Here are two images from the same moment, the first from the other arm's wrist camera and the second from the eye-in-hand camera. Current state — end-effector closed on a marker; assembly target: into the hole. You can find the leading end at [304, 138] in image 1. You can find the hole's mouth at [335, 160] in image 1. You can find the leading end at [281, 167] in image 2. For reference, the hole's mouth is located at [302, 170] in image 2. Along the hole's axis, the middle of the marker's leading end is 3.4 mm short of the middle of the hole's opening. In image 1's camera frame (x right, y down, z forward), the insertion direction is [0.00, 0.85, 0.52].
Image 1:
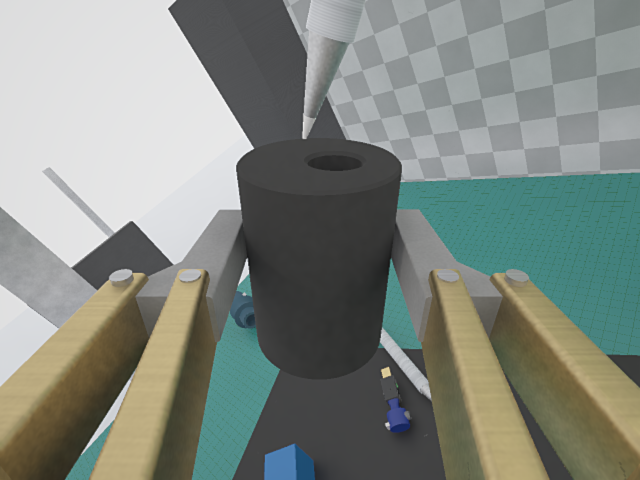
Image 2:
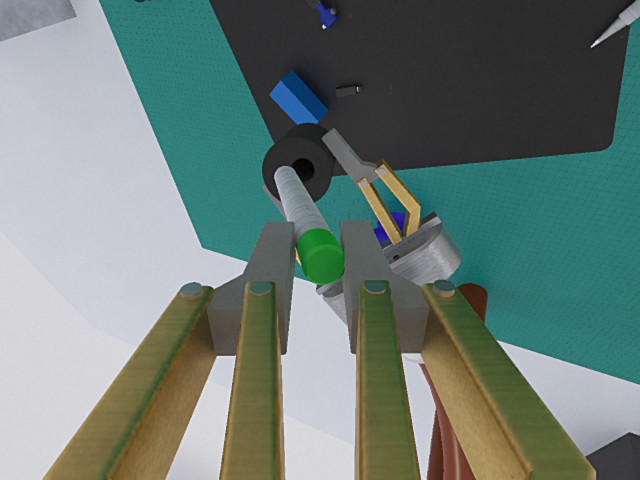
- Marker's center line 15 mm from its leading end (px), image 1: [317, 86]
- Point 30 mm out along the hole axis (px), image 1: [338, 35]
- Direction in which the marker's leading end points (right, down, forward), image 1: [-0.26, 0.75, 0.60]
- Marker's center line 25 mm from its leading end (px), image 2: [285, 175]
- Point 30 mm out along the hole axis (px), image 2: [295, 184]
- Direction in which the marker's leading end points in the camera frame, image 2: [-0.18, -0.38, 0.91]
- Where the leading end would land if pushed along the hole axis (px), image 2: [282, 166]
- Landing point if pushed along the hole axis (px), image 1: [304, 149]
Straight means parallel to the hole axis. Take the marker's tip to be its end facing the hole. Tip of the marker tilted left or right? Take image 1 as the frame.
Left
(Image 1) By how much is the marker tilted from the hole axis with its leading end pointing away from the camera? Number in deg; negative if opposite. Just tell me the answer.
7
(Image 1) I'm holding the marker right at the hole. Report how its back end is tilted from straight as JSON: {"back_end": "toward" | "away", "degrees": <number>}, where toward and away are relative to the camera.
{"back_end": "toward", "degrees": 7}
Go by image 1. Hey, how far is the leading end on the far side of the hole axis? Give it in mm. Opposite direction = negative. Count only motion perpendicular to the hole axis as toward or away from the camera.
9.9
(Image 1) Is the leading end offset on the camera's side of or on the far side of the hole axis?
Far side
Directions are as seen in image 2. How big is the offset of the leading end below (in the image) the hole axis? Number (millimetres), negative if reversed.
-2.3
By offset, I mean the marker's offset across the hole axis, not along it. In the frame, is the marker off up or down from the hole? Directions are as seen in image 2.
up
